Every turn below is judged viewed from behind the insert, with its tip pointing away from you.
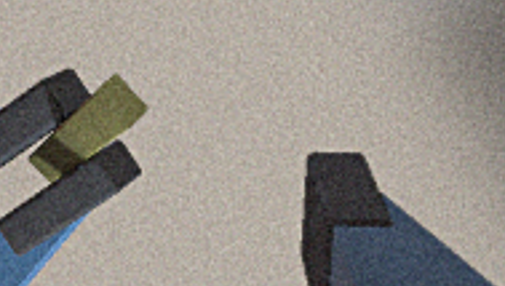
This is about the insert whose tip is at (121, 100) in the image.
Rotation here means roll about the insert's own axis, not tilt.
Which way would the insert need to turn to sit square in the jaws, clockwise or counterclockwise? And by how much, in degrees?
10.0° counterclockwise
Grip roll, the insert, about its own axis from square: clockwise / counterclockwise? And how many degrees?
10.0° clockwise
